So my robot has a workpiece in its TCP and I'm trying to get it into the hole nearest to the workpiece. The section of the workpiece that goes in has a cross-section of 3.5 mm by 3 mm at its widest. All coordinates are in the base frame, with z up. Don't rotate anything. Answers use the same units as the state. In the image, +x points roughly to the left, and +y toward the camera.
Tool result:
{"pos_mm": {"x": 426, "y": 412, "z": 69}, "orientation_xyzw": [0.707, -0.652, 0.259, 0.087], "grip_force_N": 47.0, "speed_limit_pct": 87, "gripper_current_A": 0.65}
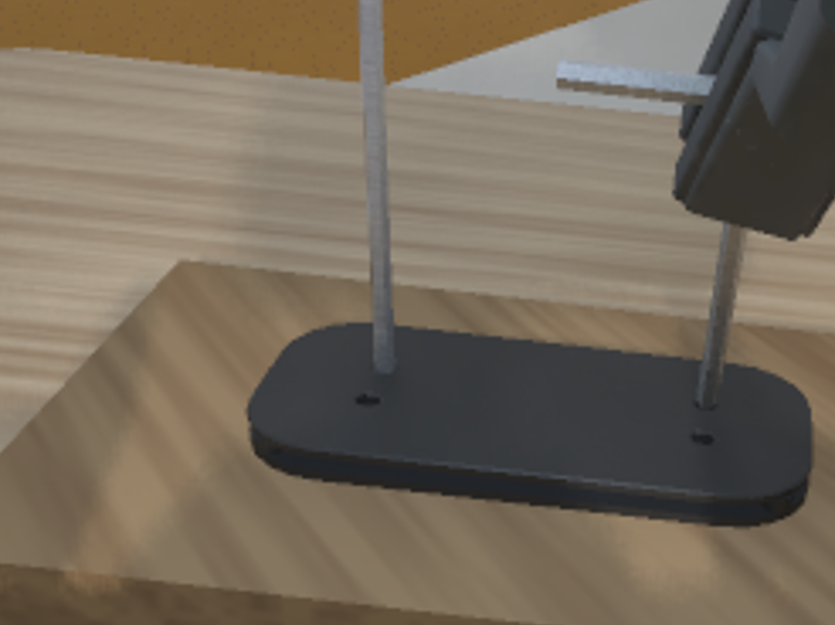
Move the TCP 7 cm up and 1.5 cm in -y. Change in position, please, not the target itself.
{"x": 0, "y": -15, "z": 70}
